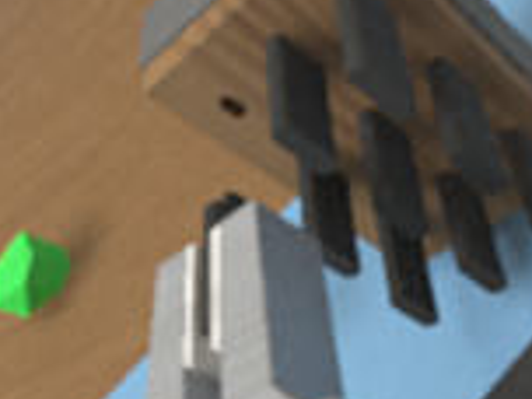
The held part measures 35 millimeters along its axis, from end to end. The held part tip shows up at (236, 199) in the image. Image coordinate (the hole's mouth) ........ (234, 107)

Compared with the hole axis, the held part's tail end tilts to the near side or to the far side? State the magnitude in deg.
Unclear from this view: somewhere between 16° to the near side and 23° to the far side. A closer look or another angle would help.

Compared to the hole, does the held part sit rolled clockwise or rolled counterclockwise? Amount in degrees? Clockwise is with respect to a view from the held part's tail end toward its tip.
Can't tell exactly from this view: somewhere between 15° clockwise and 20° counterclockwise. I'd look again from closer, or from another side.

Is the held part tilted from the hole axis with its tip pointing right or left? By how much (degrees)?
Can't tell exactly from this view: probably between 22° left and 17° right. A closer look or another angle would help.

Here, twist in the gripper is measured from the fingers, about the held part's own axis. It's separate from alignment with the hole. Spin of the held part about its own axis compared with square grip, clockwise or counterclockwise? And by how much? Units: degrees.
Can't tell exactly from this view: probably between 10° clockwise and 24° counterclockwise. I'd look again from closer, or from another side.

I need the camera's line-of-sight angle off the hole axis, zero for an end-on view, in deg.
41°

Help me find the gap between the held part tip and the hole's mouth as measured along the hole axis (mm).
28.9 mm

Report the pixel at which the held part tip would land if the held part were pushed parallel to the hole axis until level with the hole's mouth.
(234, 107)
